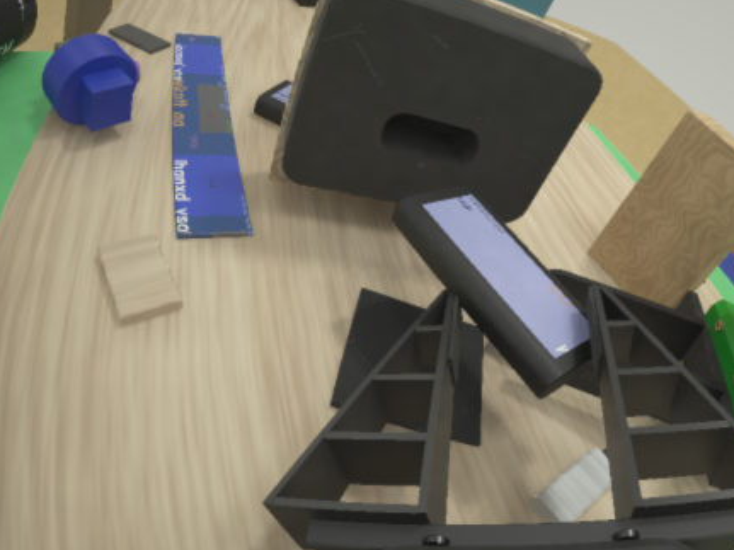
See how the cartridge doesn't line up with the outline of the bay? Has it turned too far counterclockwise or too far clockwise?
counterclockwise

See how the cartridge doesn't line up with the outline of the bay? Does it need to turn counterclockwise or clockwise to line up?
clockwise

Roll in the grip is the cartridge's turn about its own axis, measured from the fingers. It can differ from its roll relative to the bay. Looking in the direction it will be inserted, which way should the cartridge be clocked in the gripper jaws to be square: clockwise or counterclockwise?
Counterclockwise

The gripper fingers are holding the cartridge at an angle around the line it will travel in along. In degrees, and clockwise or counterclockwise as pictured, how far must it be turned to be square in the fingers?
34.0 degrees, counterclockwise

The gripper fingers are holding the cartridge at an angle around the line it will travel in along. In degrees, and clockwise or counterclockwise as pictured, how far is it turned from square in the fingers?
34.0 degrees, clockwise

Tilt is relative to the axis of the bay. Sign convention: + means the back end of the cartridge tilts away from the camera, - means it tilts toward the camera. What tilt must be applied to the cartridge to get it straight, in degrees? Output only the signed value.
-17.0

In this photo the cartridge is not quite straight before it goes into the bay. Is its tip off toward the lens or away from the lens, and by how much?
Toward the lens, 17.0°

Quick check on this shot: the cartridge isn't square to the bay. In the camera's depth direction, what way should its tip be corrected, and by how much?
Away from the camera, 17.0°

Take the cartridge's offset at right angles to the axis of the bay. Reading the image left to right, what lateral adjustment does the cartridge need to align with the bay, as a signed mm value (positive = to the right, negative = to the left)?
+5 mm

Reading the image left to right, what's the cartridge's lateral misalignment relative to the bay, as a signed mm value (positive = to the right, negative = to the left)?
-5 mm

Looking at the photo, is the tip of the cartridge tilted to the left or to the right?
To the left.

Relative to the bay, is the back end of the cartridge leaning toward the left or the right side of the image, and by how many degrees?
Toward the right side, 22.4 degrees

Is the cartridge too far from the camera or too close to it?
Too far from the camera, by 4 mm.

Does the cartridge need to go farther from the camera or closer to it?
Closer to the camera, by 4 mm.
